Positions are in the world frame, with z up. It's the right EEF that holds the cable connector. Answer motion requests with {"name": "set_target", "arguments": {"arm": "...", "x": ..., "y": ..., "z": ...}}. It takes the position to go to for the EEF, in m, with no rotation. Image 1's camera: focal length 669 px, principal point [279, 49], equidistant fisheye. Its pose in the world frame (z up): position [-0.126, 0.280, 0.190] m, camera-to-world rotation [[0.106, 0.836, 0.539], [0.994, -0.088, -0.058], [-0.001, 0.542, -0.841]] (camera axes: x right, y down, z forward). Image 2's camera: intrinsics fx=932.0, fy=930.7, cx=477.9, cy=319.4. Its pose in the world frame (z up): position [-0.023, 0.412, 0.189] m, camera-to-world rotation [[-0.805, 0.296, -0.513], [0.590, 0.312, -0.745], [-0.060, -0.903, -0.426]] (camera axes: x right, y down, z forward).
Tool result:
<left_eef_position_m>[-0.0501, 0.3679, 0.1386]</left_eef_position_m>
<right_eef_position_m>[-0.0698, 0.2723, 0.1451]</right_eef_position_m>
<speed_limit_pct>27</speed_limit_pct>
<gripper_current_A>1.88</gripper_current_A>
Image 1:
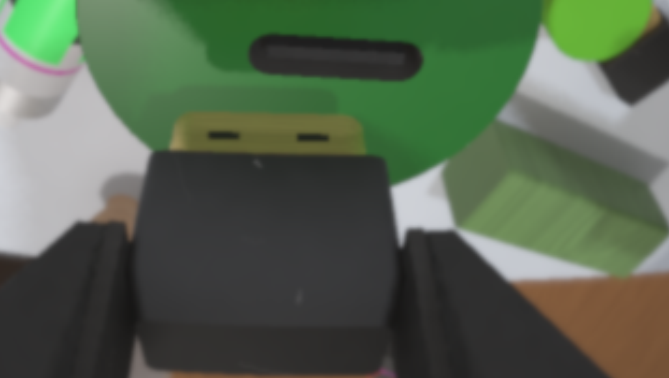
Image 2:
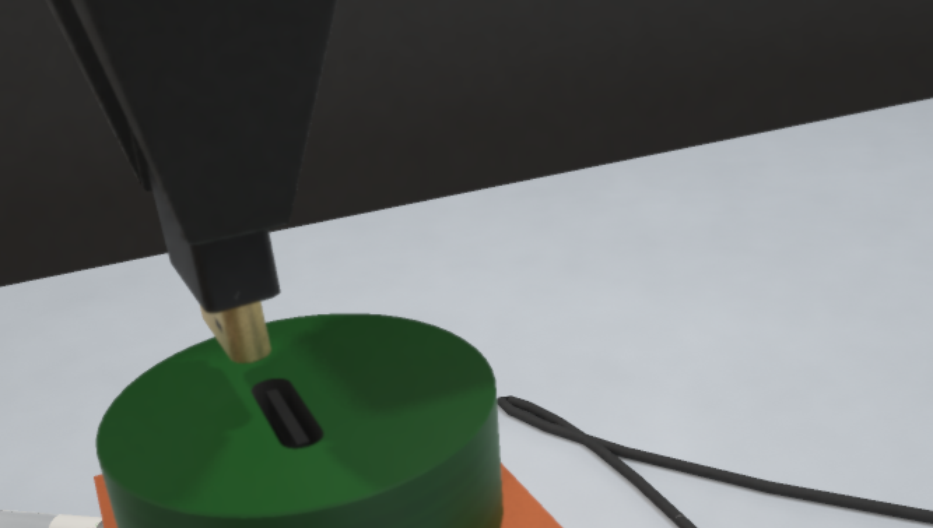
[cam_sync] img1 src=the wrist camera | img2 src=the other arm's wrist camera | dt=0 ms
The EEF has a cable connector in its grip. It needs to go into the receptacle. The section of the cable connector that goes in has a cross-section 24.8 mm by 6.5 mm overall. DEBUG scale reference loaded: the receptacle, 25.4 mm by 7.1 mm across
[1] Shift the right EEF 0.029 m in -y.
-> {"name": "set_target", "arguments": {"arm": "right", "x": -0.0698, "y": 0.2433, "z": 0.1451}}
